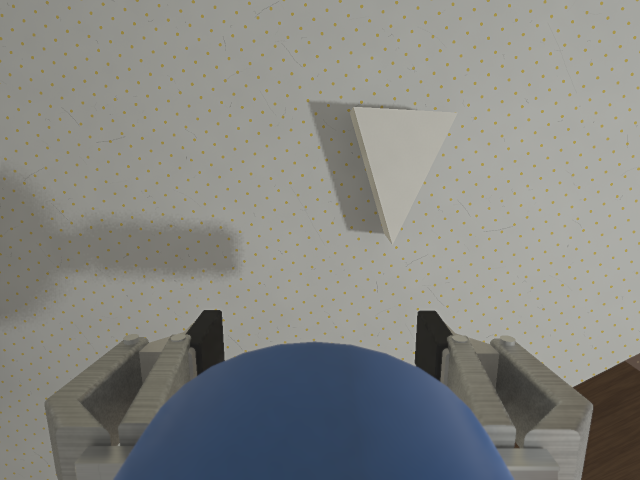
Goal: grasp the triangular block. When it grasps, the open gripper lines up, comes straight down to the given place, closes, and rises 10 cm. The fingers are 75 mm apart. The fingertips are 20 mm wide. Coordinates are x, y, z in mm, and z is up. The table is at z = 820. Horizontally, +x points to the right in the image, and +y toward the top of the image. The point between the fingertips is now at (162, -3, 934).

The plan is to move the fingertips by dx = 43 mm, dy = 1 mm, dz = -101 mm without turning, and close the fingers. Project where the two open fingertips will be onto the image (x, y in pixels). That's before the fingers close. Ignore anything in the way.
(330, 263) and (447, 263)

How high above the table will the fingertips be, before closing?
13 mm

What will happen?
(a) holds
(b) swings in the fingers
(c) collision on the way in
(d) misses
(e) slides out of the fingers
d

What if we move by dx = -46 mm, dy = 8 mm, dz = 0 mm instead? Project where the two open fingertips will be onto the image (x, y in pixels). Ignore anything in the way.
(105, 318) and (298, 318)

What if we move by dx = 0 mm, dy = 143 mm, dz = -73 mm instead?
(244, 2) and (397, 1)

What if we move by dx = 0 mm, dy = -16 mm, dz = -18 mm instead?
(235, 350) and (404, 351)

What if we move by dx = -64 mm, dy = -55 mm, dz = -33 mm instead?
(118, 406) and (266, 407)

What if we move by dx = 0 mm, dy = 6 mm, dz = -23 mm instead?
(235, 301) and (404, 301)

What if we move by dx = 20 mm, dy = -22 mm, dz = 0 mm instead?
(276, 388) and (462, 389)

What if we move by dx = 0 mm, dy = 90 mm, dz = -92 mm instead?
(255, 117) and (387, 117)

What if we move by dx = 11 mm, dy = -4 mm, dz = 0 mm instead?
(253, 345) and (444, 346)
